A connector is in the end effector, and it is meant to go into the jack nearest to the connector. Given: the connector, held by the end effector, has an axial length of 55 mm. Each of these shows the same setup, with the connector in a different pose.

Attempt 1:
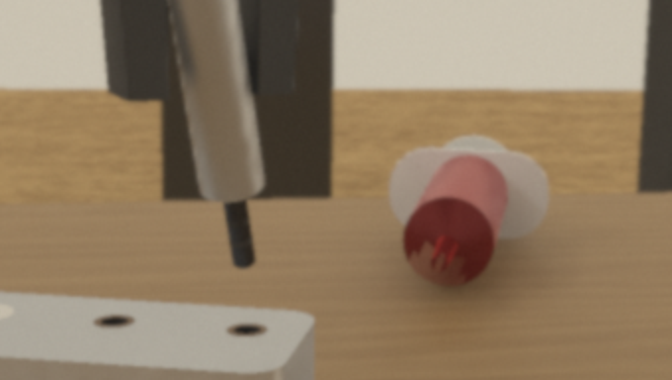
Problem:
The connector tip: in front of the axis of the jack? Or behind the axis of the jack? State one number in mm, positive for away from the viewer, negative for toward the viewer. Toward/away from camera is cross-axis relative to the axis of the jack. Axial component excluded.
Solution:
-4.6

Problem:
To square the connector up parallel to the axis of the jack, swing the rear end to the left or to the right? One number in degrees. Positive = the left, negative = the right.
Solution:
-7
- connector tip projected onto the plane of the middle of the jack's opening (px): (244, 339)

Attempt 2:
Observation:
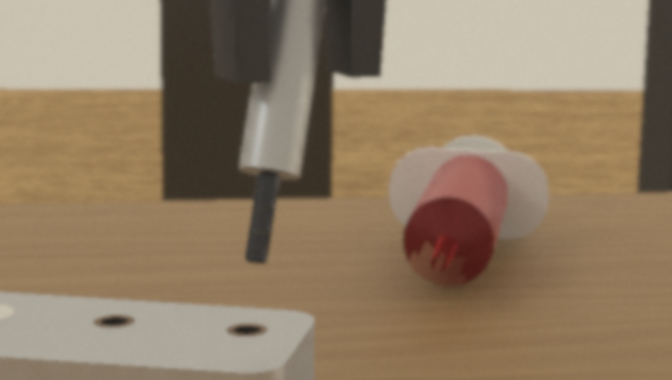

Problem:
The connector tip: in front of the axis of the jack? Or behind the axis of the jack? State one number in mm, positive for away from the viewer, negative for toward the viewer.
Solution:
-3.6

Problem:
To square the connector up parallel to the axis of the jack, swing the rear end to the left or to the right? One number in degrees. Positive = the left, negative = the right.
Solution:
+9
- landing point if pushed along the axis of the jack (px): (255, 337)

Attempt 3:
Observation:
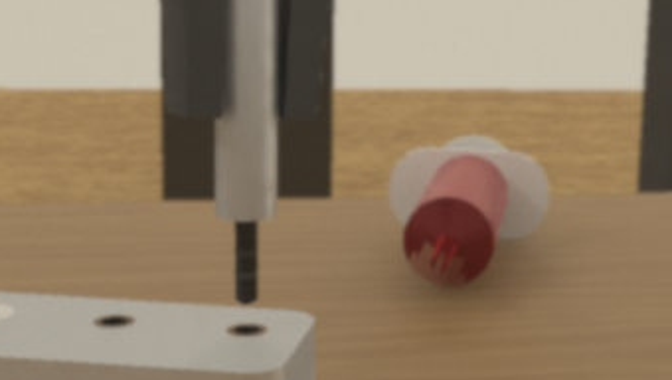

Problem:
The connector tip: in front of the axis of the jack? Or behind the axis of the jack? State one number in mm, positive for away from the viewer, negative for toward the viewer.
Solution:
+0.1

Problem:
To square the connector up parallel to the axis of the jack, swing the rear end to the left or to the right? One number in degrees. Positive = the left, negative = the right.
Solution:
0
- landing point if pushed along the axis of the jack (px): (246, 329)

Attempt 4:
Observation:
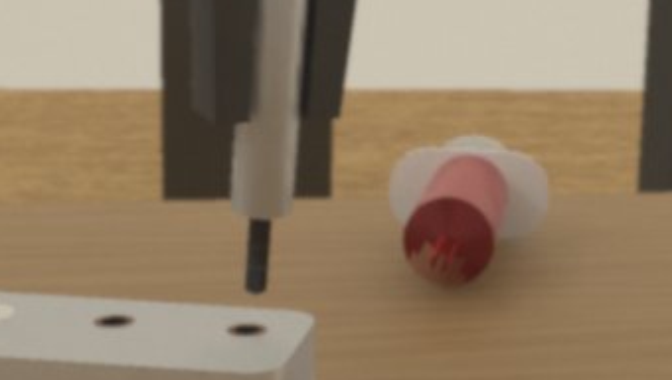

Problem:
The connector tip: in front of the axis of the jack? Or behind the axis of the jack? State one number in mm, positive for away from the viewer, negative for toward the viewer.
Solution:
+2.4

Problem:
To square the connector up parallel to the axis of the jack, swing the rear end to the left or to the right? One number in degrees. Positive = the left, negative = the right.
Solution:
+3
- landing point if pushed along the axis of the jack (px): (255, 324)

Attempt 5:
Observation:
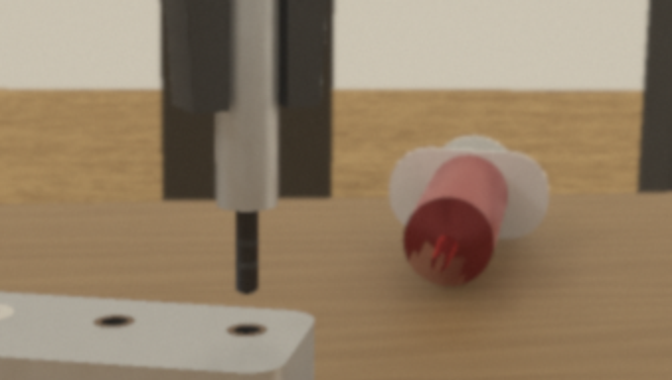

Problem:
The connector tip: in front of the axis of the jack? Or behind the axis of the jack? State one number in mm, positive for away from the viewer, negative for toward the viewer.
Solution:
0.0

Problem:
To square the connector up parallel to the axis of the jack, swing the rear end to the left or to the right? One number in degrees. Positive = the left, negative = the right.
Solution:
0
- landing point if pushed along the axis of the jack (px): (247, 330)

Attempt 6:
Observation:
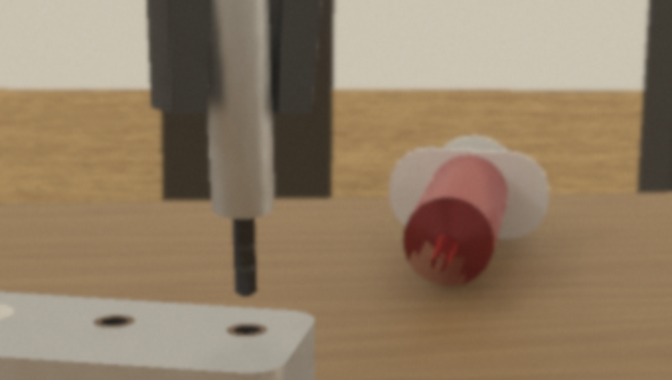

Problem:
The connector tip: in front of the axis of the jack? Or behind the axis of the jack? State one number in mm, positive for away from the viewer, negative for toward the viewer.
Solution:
-0.2

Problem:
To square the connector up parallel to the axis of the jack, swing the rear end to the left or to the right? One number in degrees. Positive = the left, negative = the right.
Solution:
-2
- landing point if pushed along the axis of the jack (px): (246, 330)

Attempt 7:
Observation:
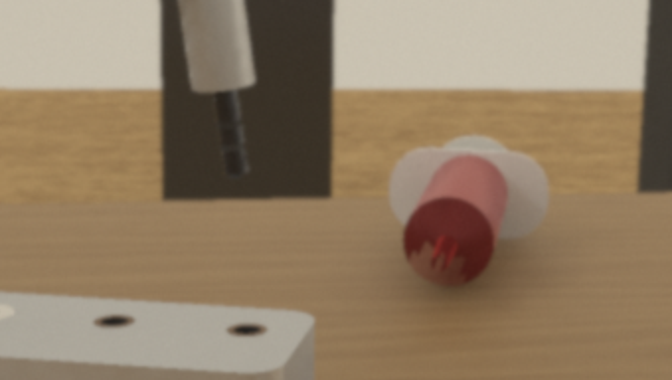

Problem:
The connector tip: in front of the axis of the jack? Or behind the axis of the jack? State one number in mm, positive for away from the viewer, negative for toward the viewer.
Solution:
-1.3

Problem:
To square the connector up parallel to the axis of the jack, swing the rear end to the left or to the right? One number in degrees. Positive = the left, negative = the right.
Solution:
-8
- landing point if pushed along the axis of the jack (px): (237, 332)
